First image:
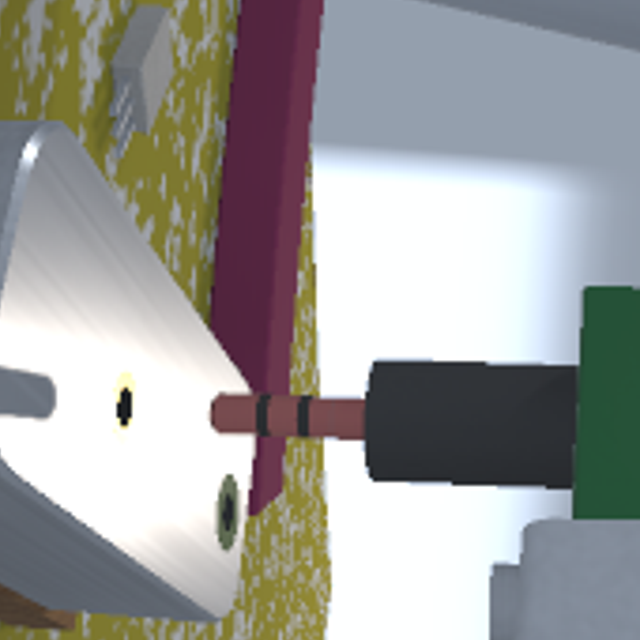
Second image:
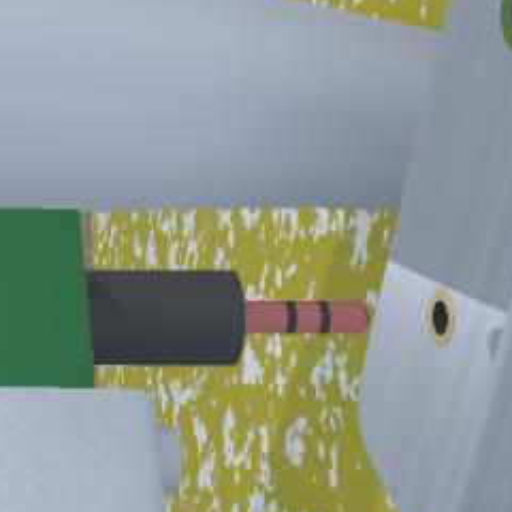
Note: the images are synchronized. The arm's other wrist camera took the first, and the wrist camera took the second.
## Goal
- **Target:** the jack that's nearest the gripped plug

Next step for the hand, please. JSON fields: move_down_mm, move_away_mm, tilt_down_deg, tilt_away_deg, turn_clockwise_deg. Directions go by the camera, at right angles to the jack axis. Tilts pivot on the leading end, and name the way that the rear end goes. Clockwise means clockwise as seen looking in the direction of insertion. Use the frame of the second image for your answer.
{"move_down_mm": 0.0, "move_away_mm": 0.1, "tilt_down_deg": 0, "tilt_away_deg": 0, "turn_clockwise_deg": 0}
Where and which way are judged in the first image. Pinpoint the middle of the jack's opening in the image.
(124, 407)
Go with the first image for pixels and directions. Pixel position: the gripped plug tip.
(213, 412)
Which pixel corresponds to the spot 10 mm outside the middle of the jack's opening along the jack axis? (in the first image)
(234, 412)
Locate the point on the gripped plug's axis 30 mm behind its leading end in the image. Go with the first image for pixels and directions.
(569, 427)
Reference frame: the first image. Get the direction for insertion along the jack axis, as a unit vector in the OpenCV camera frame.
[-1.00, -0.03, 0.02]
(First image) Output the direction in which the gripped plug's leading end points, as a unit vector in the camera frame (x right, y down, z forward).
[-1.00, -0.03, 0.02]
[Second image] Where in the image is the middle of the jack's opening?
(440, 317)
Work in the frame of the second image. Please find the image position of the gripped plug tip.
(364, 317)
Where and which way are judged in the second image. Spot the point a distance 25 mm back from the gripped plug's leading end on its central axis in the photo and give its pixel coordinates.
(129, 317)
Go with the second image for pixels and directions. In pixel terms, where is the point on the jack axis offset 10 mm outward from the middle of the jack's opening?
(346, 317)
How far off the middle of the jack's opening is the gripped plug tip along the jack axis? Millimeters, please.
8.1 mm
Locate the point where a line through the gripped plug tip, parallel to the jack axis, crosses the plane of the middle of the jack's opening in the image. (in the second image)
(440, 317)
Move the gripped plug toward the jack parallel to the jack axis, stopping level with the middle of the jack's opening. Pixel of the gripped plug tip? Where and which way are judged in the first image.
(124, 408)
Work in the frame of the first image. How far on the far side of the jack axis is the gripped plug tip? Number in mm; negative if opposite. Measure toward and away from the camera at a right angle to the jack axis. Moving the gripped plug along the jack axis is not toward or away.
0.1
